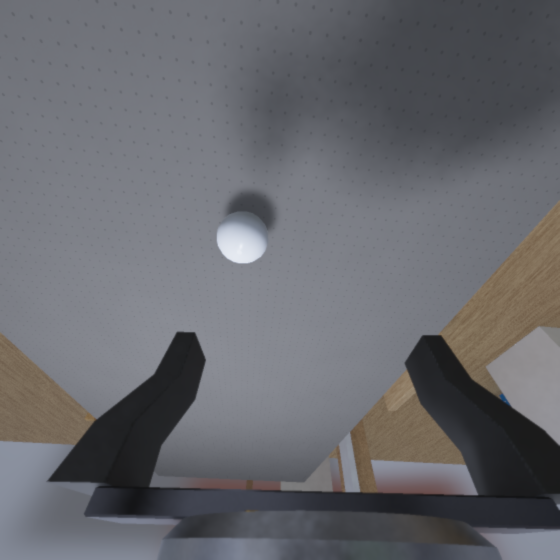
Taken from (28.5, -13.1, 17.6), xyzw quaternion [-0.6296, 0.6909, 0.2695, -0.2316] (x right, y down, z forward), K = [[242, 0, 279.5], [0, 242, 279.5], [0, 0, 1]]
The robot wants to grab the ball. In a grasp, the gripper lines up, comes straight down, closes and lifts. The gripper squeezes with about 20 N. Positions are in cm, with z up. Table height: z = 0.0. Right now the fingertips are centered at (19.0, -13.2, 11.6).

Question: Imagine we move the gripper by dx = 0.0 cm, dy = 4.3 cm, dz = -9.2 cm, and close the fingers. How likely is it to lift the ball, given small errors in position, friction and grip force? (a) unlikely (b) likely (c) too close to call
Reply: c

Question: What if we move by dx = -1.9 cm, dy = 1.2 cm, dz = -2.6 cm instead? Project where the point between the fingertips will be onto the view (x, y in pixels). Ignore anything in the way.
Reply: (284, 328)

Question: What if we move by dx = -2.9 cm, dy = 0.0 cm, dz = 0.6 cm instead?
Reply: (308, 390)

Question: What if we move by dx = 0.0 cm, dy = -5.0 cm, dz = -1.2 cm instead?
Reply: (412, 322)
